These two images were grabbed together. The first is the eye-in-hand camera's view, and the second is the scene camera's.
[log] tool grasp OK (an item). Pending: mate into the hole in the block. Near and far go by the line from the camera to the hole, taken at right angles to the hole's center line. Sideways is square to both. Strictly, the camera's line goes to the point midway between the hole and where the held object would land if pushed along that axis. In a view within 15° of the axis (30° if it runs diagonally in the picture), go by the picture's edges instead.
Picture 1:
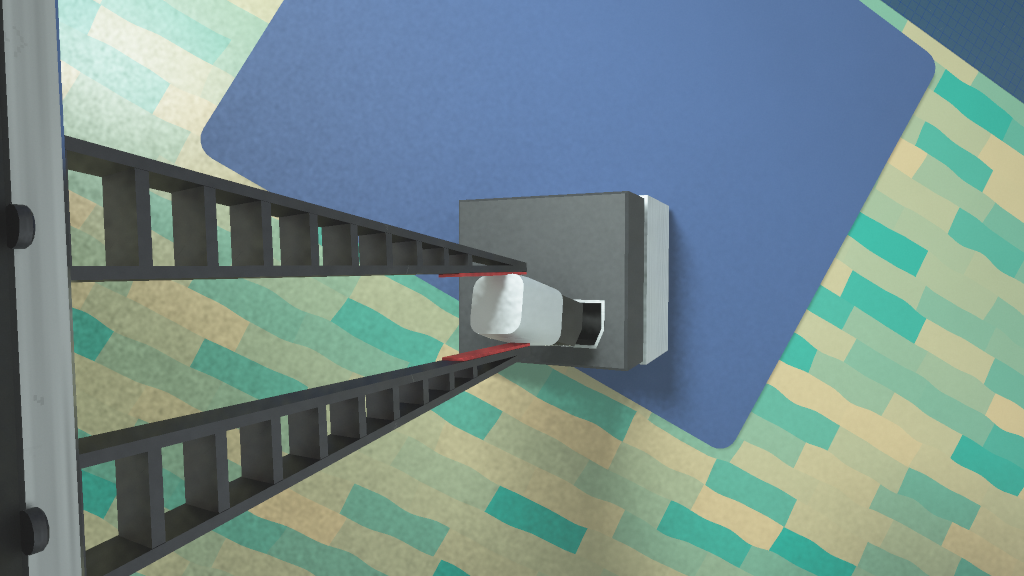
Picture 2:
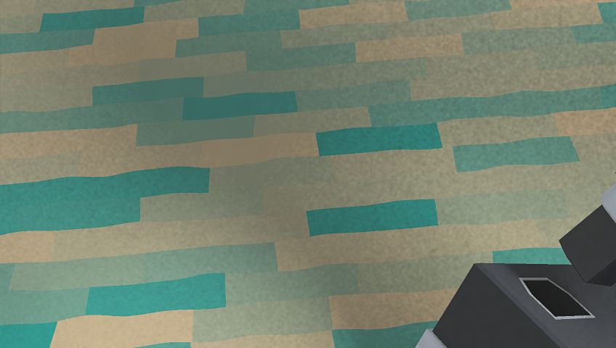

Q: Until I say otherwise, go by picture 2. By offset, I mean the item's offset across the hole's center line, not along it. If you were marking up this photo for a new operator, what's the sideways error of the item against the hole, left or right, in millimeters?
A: Right, 1.2 mm

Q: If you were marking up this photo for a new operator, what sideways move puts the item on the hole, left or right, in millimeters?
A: Left, 1.2 mm

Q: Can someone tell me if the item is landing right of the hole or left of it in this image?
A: It's landing right of it.

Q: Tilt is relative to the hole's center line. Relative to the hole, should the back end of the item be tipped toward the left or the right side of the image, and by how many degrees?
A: Toward the left side, 16.2 degrees

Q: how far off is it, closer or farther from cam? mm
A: farther, 1.7 mm

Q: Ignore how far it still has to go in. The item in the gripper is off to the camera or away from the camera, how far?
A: Away from the camera, 1.7 mm.
